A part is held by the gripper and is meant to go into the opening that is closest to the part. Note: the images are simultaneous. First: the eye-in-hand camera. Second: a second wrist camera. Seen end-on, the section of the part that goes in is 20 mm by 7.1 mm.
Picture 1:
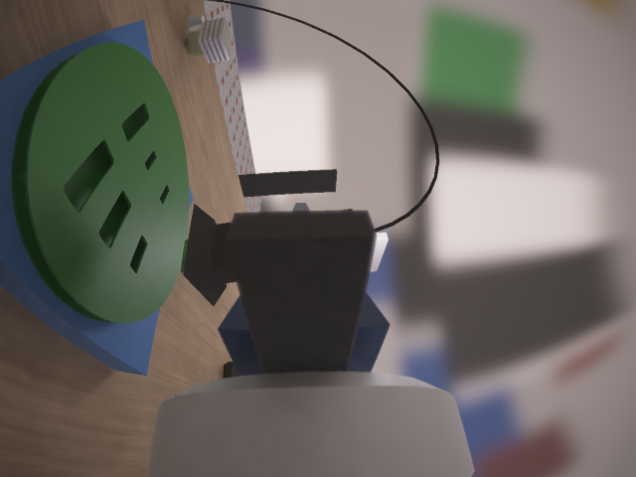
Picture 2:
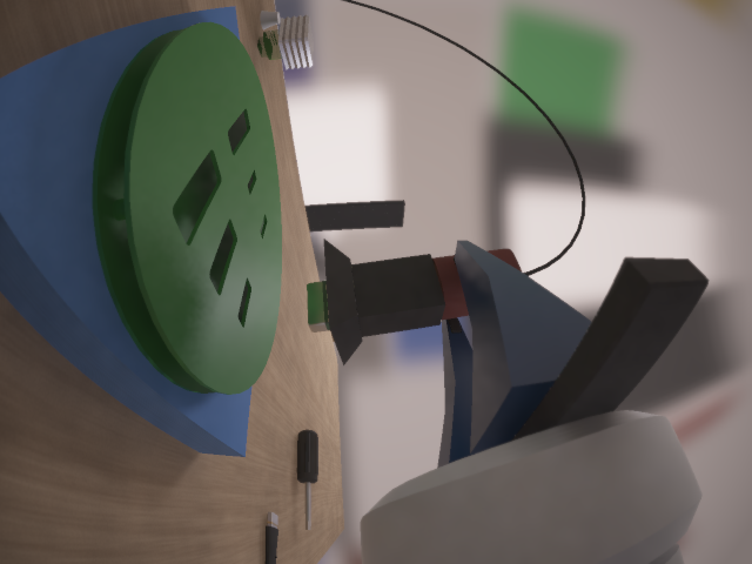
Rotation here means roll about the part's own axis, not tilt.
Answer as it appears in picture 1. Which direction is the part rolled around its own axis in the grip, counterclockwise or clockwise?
counterclockwise
